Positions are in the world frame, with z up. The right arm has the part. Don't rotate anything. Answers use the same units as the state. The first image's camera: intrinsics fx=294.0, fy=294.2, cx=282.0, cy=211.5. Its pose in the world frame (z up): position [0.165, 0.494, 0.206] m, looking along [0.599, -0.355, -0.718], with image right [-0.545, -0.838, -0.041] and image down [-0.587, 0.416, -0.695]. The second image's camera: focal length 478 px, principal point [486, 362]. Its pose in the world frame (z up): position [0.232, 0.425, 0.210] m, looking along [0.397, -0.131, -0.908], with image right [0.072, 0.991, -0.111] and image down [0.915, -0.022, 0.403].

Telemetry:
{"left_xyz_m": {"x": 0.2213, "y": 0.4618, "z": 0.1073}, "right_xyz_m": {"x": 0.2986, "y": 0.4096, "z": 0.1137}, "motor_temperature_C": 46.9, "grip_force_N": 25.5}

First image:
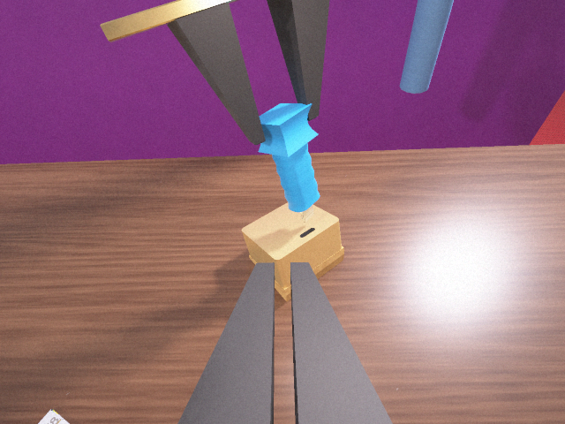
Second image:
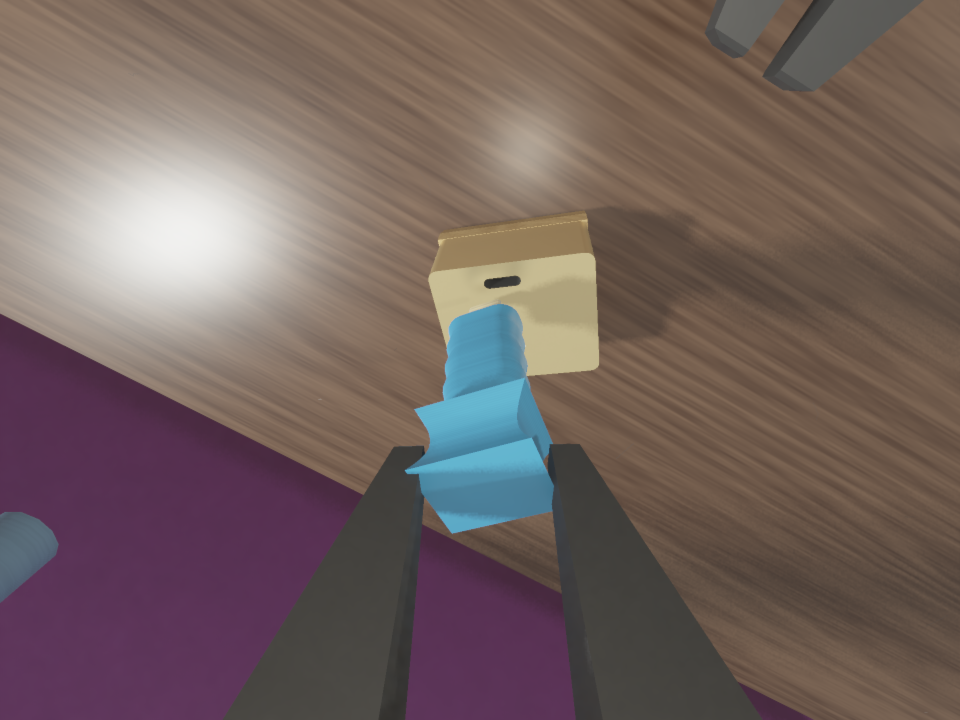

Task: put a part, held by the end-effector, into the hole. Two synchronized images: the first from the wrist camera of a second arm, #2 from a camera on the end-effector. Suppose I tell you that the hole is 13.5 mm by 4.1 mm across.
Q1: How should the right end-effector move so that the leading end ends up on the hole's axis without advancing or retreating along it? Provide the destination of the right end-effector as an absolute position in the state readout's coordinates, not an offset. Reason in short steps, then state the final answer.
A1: Now at {"x": 0.2986, "y": 0.4096, "z": 0.1137}
Move by {"x": -0.0049, "y": 0.0061, "z": 0.0011}
x: 0.2986 - 0.0049 = 0.2937
y: 0.4096 + 0.0061 = 0.4157
z: 0.1137 + 0.0011 = 0.1148
So: {"x": 0.2937, "y": 0.4157, "z": 0.1148}
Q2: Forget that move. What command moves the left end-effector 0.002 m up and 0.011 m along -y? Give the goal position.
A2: {"x": 0.2213, "y": 0.4508, "z": 0.1093}
